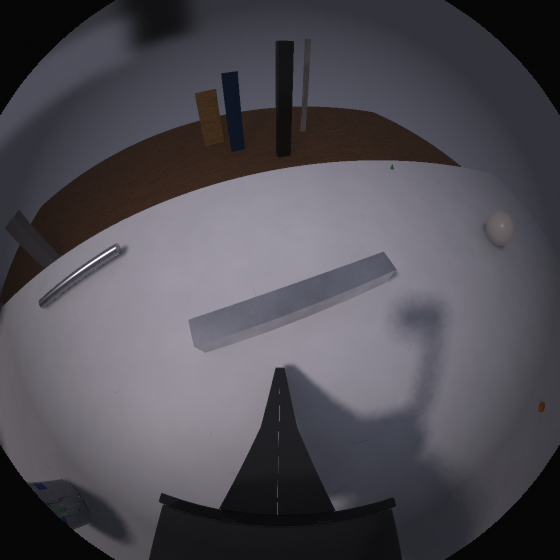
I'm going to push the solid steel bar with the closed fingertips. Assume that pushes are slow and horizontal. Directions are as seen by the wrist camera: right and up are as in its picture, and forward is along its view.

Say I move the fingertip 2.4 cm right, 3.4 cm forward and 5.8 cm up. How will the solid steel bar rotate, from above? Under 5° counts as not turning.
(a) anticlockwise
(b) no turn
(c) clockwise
b
